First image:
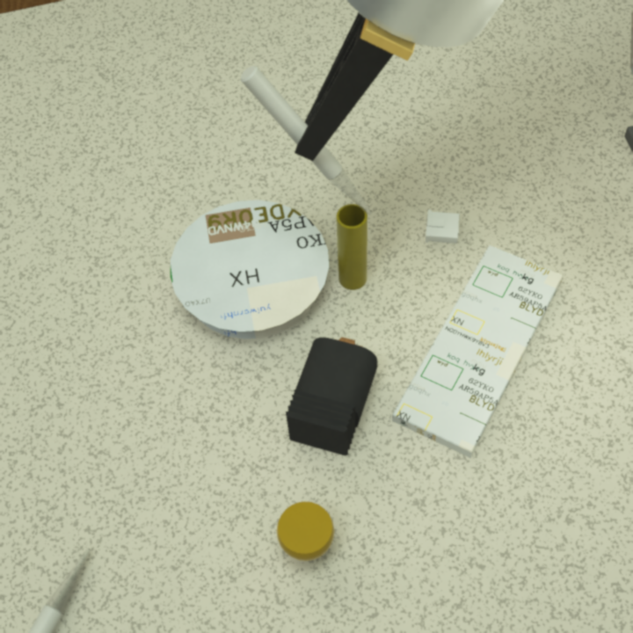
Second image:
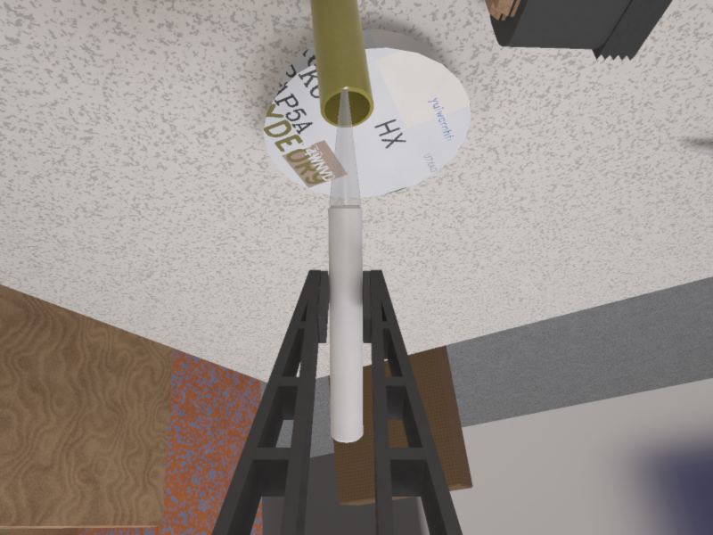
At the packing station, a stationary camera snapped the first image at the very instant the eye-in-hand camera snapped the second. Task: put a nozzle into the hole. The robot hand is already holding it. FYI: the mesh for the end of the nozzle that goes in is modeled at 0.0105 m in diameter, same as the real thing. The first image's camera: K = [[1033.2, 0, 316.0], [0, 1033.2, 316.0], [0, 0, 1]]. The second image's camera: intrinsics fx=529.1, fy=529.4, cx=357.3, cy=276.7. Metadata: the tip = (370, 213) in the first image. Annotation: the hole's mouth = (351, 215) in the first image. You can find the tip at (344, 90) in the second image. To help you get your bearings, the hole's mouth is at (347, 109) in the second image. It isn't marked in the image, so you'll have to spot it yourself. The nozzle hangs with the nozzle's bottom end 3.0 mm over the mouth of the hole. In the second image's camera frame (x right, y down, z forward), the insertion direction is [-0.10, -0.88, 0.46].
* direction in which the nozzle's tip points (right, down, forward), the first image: [0.58, 0.58, 0.57]
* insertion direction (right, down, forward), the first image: [0.04, 0.53, 0.85]
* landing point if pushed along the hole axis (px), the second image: (343, 83)
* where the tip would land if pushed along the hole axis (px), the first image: (370, 216)
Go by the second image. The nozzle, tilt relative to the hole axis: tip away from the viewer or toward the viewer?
toward
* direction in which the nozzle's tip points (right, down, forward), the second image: [0.00, -0.99, -0.13]
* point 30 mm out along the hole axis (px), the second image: (356, 180)
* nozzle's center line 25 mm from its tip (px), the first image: (345, 185)
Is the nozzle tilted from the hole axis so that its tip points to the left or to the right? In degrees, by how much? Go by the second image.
7.0° right
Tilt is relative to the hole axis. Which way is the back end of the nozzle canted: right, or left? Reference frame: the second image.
It's canted left.
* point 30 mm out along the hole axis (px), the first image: (351, 182)
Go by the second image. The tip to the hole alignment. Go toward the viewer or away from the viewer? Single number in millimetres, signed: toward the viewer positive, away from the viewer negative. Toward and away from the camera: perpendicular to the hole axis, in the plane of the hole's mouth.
-10.8
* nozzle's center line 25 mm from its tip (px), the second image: (345, 171)
